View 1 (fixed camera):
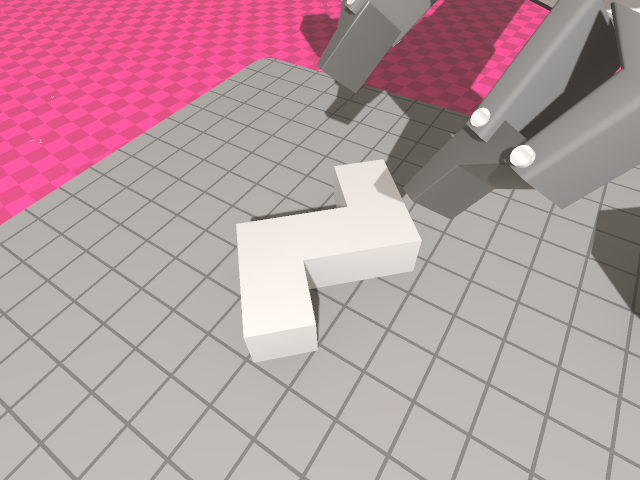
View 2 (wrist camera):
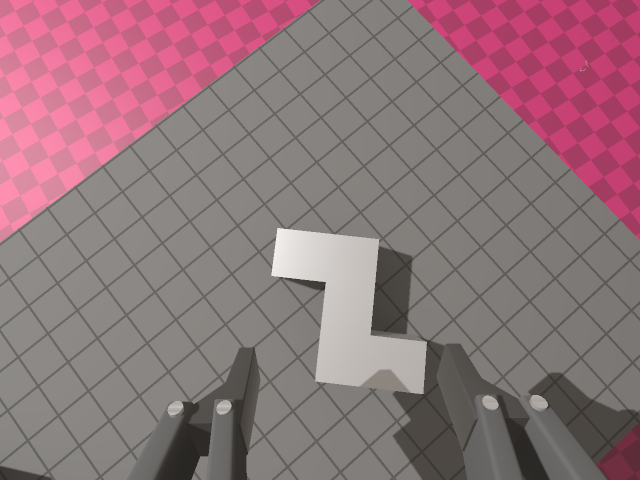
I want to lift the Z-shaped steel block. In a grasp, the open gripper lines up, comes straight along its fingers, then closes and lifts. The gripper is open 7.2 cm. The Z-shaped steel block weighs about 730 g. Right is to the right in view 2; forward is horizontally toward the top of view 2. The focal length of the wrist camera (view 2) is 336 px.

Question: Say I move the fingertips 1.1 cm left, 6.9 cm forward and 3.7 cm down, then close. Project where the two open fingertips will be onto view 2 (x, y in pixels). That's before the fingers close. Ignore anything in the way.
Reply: (253, 212) and (389, 209)

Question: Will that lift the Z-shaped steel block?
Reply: No.

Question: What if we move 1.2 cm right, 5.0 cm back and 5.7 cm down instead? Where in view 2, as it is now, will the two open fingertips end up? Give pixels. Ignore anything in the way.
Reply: (296, 434) and (429, 432)

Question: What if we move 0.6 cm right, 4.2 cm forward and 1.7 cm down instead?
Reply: (279, 261) and (436, 258)
